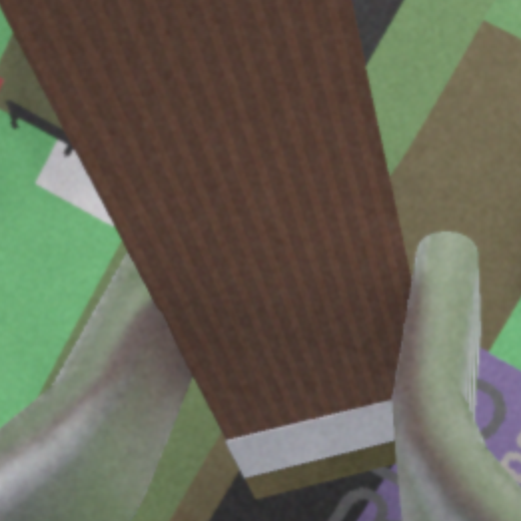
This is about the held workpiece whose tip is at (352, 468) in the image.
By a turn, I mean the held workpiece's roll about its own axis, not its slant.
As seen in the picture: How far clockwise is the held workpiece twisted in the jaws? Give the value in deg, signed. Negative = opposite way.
-15
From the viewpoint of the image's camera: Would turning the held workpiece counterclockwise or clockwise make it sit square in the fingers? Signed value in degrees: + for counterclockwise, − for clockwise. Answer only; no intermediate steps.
-15
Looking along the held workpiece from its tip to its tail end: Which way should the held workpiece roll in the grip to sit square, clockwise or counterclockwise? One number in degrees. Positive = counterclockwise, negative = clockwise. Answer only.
15
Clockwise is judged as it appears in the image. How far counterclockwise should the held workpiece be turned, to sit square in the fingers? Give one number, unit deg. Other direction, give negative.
-15
